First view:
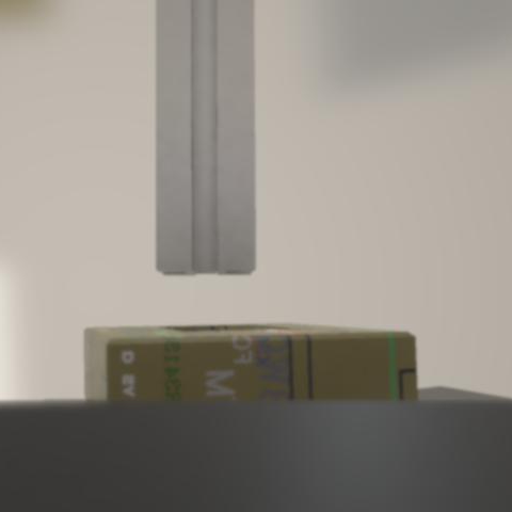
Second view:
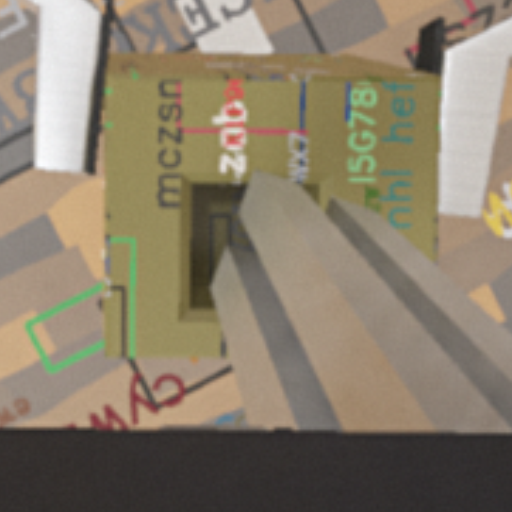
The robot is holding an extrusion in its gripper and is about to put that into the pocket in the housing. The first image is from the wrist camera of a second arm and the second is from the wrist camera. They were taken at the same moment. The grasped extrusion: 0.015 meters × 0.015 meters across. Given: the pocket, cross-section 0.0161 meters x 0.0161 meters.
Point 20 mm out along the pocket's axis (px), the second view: (276, 282)
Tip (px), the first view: (205, 272)
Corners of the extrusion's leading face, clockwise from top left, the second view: (254, 168), (375, 211), (331, 330), (210, 287)
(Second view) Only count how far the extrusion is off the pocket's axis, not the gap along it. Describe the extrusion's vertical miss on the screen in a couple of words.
Too far up
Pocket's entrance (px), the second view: (255, 248)
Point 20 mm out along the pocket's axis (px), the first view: (219, 210)
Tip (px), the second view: (293, 249)
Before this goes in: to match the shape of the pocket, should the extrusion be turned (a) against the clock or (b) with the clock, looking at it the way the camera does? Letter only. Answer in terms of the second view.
a
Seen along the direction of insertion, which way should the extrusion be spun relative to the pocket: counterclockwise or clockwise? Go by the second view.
It should be spun counterclockwise.
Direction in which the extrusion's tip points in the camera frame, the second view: [0.04, -0.08, 1.00]
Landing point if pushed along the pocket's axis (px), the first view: (207, 328)
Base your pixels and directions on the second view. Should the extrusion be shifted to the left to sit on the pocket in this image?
Yes
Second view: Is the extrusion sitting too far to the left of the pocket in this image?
No
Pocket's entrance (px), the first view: (222, 327)
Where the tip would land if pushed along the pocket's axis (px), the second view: (282, 235)
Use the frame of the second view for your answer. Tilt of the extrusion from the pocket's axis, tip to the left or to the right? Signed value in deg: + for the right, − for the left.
+1
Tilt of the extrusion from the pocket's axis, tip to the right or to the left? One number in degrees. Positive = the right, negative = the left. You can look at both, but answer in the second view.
+1
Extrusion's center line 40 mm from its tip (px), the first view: (205, 37)
